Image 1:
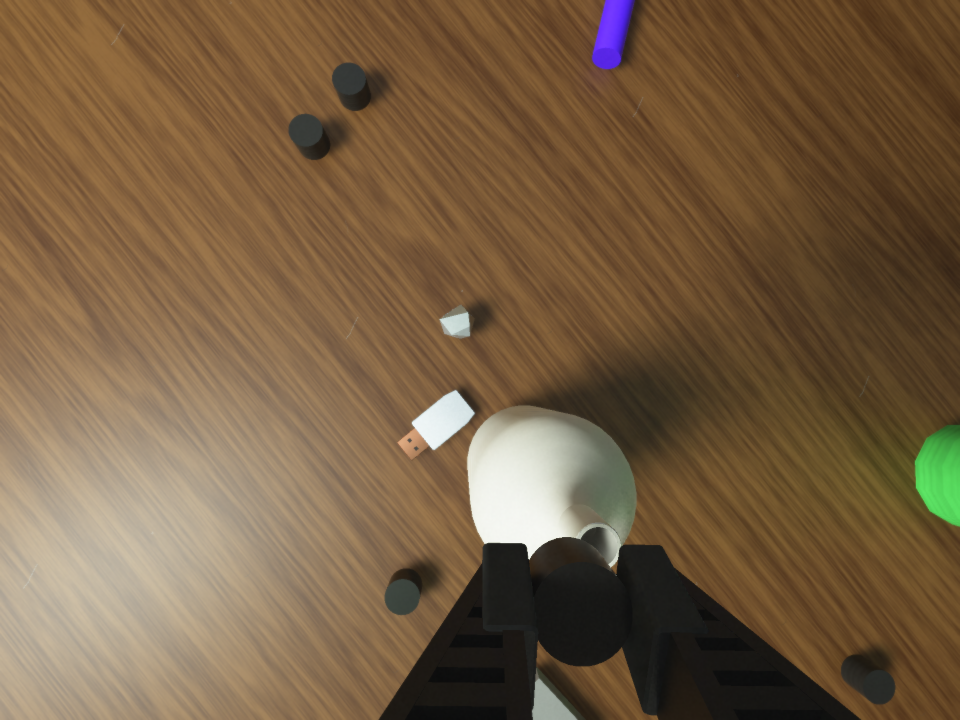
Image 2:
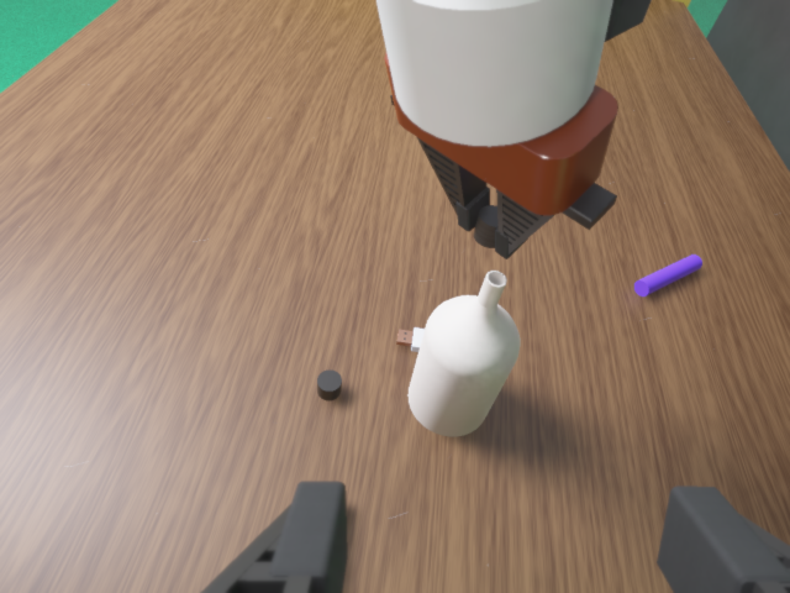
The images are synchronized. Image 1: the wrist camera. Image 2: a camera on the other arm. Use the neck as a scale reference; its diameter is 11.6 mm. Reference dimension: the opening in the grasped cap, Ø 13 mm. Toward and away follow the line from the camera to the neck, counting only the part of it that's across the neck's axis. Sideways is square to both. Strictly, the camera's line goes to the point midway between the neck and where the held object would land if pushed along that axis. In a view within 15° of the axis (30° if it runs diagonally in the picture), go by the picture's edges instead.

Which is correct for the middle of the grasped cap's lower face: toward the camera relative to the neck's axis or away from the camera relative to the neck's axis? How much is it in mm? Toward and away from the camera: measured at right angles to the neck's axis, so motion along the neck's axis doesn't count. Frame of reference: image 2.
away, 5.6 mm
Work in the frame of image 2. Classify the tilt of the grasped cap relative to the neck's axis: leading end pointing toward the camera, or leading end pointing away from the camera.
toward
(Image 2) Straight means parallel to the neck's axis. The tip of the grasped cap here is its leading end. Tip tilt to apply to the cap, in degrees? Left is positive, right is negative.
+2°
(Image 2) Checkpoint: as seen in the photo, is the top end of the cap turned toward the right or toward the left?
left
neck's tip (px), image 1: (598, 547)
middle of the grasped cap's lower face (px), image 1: (566, 580)
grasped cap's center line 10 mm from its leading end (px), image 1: (576, 602)
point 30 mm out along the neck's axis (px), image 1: (647, 603)
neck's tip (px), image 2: (496, 278)
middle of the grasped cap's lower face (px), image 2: (489, 237)
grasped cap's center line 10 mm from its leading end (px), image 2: (493, 222)
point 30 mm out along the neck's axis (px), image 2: (512, 238)
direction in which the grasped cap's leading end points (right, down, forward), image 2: [-0.12, 0.67, 0.73]
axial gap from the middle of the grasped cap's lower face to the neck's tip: 20.5 mm
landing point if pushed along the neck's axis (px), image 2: (479, 264)
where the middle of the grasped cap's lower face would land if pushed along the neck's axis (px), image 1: (547, 546)
